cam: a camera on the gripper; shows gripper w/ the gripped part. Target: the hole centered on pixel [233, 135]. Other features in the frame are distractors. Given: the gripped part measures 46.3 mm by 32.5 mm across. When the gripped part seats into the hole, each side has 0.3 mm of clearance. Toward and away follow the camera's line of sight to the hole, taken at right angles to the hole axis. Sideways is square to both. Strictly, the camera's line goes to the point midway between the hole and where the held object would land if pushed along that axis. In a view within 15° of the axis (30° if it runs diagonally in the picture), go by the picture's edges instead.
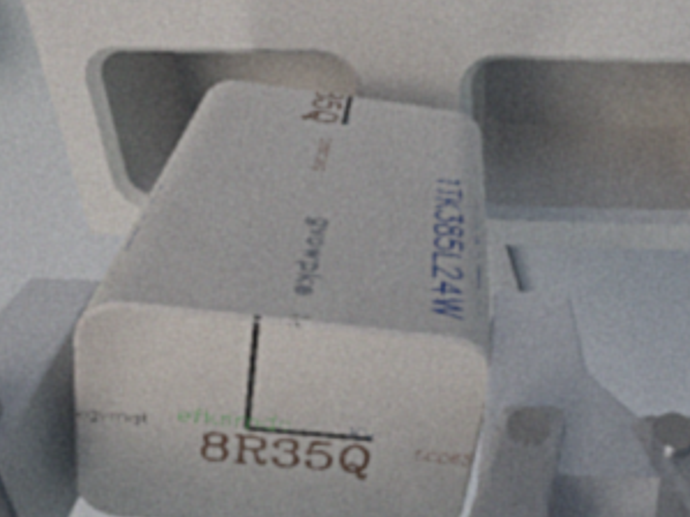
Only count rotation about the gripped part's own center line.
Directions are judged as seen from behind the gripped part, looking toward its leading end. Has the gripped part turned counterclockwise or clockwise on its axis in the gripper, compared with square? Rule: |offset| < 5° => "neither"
Clockwise
